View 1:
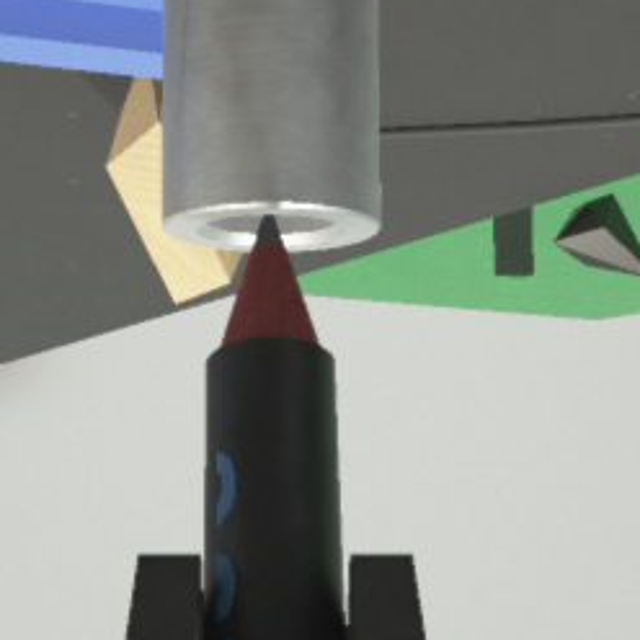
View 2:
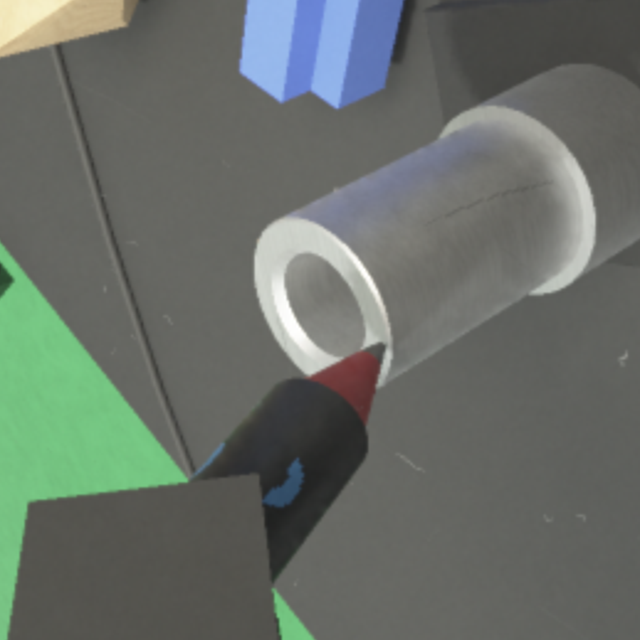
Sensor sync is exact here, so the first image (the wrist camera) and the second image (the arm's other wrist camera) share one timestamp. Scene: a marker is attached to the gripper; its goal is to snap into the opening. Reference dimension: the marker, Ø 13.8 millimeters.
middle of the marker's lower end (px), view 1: [268, 217]
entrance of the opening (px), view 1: [270, 231]
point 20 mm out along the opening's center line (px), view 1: [271, 392]
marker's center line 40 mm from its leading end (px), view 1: [273, 567]
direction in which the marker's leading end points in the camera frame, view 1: [-0.02, -0.91, 0.41]
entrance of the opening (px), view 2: [317, 309]
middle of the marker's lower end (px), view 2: [381, 346]
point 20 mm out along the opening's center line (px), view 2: [204, 372]
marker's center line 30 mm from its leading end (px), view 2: [265, 488]
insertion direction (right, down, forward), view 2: [0.79, -0.42, 0.46]
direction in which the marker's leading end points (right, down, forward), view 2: [0.55, -0.51, 0.66]
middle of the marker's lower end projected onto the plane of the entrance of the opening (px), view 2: [387, 342]
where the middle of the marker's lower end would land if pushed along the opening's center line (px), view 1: [268, 206]
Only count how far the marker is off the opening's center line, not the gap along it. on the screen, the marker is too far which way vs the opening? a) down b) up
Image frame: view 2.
a
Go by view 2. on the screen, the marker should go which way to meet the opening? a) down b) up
b
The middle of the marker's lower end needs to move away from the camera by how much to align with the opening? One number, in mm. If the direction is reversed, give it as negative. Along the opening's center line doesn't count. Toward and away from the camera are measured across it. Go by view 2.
10
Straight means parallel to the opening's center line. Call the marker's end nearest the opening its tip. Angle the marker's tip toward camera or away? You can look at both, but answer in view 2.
toward
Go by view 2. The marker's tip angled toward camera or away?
away
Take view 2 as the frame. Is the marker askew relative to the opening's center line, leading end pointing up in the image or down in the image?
up
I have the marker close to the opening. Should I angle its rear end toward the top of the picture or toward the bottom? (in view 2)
Top
